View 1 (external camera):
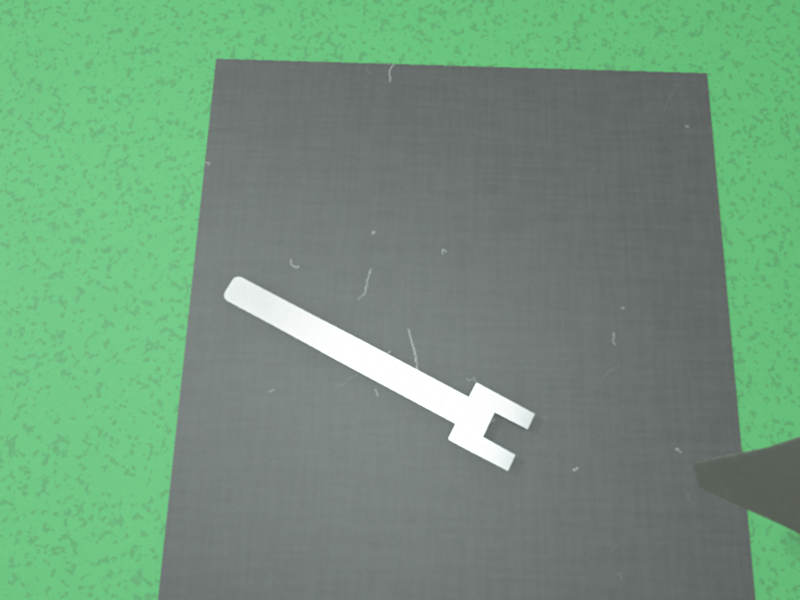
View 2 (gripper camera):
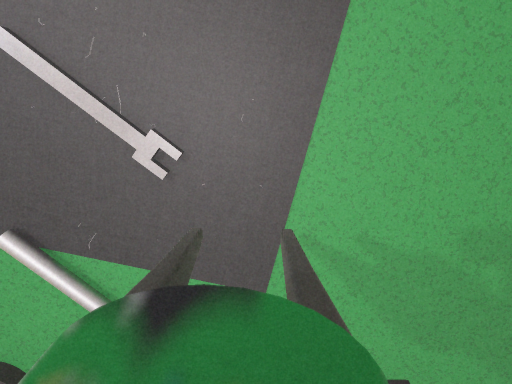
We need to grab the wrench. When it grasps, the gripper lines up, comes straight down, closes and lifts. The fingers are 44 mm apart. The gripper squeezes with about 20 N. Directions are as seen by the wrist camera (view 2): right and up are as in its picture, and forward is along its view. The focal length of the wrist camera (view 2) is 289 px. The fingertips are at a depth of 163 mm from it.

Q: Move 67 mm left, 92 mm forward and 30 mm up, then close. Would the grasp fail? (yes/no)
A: yes

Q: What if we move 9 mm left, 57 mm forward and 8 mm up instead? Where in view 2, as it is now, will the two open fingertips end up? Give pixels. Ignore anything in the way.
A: (205, 212) and (262, 213)

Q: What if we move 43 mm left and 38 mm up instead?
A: (126, 168) and (203, 168)

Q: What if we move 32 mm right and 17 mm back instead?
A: (258, 239) and (345, 239)

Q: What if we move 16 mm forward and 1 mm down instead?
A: (207, 231) and (278, 232)

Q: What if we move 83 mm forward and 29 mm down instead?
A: (220, 254) and (272, 254)

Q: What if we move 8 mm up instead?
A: (202, 219) and (280, 220)

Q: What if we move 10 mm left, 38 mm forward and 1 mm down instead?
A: (197, 227) and (260, 228)

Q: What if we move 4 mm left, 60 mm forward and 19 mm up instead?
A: (212, 198) and (269, 198)
